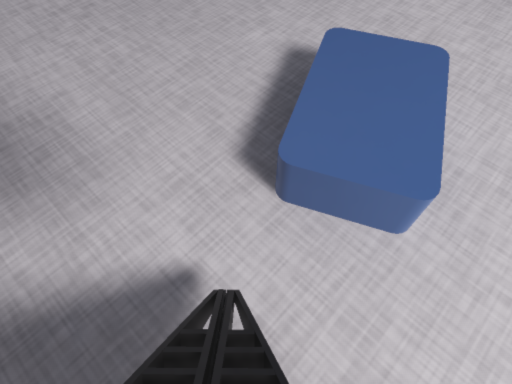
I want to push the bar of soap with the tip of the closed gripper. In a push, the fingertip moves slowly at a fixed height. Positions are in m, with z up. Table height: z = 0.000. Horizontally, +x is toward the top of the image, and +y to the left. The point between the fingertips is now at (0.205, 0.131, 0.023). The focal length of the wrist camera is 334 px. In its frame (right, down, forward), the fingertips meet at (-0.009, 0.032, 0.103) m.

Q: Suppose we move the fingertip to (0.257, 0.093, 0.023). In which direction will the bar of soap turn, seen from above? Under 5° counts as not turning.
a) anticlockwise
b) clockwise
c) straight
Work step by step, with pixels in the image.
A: The push goes from (226, 295) to (329, 159).
In the image, it goes mostly up.
The center of mass is at (364, 119). Projected to the push's height, it's at (369, 105).
The push's line passes through the center of mass.
Pushing up, through the center of mass, slides it with almost no turn.
Answer: c
